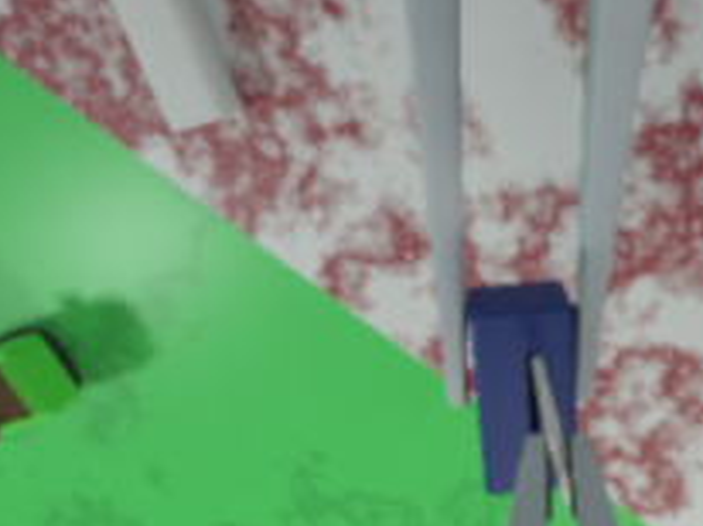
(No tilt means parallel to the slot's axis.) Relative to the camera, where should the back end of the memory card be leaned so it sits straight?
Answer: Toward the camera
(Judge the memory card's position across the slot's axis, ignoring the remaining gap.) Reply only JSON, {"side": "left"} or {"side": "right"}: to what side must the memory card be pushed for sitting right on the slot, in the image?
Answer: {"side": "left"}
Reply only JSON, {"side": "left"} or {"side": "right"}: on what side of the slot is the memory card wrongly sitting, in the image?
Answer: {"side": "right"}
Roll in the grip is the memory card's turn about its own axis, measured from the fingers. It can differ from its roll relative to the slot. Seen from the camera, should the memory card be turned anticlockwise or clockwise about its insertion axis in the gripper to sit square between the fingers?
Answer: Clockwise
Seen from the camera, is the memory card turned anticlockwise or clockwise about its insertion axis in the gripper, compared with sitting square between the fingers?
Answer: Anticlockwise
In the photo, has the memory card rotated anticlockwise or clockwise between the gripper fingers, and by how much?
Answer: It has rotated 11° anticlockwise between the fingers.
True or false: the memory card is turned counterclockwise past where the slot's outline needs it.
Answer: True
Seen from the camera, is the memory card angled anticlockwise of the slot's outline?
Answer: Yes
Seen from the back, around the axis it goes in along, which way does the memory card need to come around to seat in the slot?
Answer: Clockwise
